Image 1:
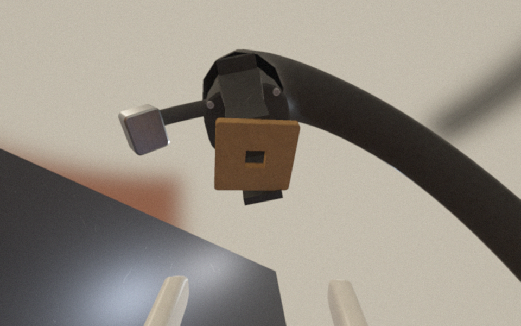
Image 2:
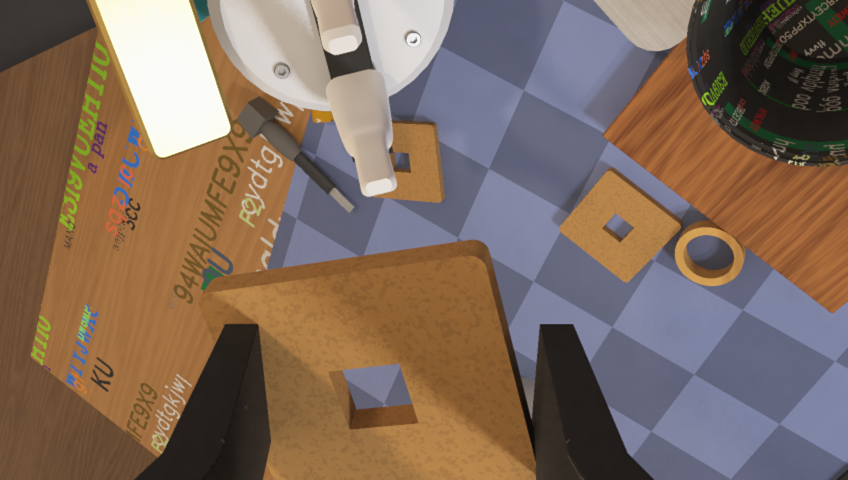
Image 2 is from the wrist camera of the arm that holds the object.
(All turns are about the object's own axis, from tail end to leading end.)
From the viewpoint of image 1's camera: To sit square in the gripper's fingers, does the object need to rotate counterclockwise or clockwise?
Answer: Counterclockwise
